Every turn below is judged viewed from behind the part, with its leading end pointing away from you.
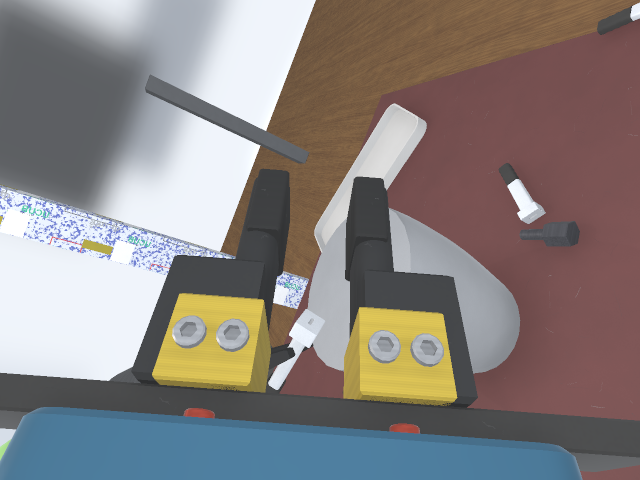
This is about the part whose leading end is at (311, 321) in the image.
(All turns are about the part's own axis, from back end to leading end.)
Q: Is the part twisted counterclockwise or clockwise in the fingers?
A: Clockwise

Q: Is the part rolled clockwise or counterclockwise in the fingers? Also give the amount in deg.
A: Clockwise, 17°
